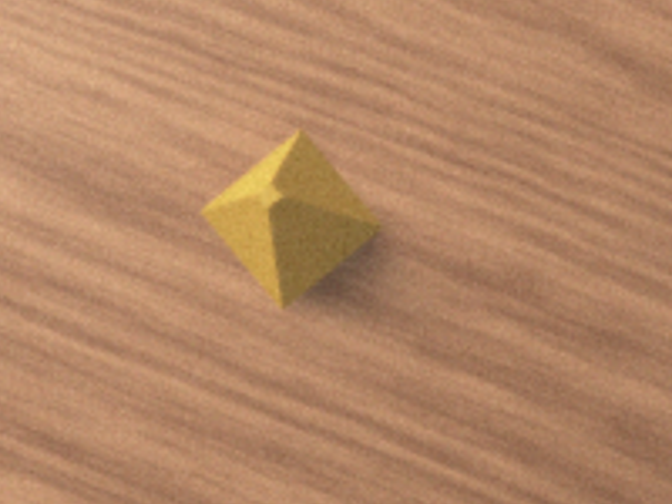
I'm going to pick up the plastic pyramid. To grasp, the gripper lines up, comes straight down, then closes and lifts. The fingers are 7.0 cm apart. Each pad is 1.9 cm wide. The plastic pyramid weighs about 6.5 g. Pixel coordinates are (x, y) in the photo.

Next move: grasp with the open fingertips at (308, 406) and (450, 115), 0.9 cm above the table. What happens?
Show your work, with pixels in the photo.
Way in: clear.
Between the pads: nothing. They close 0.2 cm to the side of it.
Answer: The fingers miss it, and close on air.
